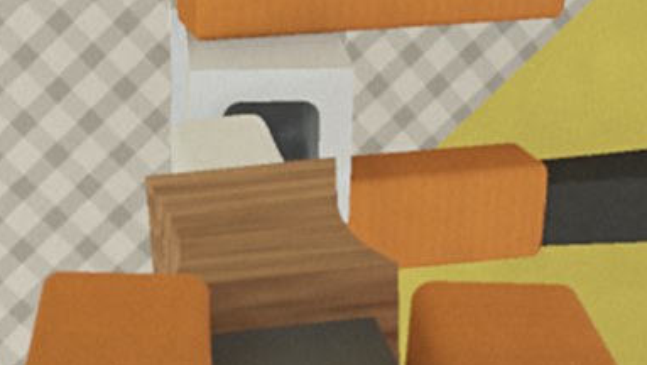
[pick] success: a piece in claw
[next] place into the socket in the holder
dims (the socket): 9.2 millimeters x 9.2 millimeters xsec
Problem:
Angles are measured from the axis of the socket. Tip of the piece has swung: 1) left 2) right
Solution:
1

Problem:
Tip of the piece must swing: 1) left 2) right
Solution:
2

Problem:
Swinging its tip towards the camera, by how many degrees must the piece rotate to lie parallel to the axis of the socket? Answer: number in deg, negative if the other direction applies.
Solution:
-1

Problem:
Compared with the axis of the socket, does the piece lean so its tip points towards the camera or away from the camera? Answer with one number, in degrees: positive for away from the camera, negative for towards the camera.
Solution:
-1

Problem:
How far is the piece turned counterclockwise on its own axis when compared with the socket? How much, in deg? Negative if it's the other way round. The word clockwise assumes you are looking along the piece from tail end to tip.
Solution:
4

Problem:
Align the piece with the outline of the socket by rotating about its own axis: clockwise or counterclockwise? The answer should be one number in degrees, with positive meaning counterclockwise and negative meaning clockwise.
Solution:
-4

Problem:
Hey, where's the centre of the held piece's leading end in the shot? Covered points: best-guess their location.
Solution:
(219, 162)

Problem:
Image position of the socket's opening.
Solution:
(270, 148)

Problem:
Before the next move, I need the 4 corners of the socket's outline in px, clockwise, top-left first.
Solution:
(222, 101), (321, 100), (318, 193), (222, 194)

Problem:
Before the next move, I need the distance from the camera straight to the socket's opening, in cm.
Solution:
14.8 cm

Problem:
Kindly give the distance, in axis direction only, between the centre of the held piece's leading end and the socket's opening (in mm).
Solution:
3.7 mm

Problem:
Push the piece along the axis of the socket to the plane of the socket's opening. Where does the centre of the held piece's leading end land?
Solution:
(217, 149)

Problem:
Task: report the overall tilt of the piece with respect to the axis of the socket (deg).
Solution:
4 deg
